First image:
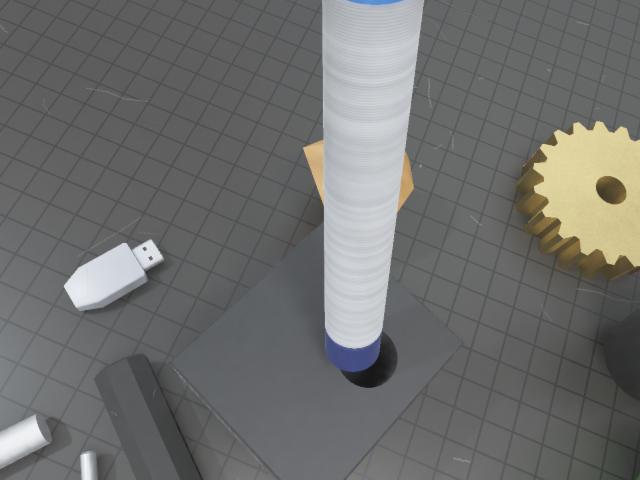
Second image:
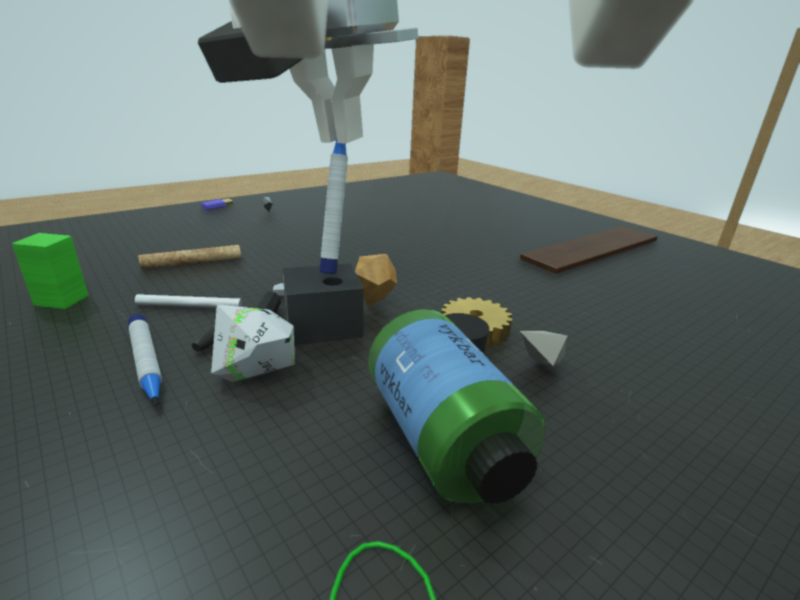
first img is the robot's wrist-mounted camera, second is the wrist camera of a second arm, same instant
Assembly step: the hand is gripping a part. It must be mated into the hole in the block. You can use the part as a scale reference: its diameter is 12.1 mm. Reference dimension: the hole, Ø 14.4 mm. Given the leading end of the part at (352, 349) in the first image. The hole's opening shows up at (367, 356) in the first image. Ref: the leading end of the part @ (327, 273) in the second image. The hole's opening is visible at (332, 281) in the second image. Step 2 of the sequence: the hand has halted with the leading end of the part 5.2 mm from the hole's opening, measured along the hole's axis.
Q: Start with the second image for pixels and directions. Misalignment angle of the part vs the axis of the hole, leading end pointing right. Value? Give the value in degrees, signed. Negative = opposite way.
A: -7
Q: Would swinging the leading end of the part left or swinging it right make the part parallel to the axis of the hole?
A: right
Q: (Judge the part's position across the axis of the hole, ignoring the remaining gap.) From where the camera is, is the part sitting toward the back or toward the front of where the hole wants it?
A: back
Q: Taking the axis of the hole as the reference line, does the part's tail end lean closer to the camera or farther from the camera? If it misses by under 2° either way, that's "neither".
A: farther
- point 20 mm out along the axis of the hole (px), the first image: (385, 338)
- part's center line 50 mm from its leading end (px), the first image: (361, 185)
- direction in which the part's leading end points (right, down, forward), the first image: [0.01, 0.67, 0.74]
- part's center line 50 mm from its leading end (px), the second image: (334, 202)
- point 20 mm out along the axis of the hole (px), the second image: (332, 255)
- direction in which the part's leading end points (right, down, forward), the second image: [-0.11, 0.99, 0.11]
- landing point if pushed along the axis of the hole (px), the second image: (328, 279)
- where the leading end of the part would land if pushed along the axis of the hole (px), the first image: (348, 354)
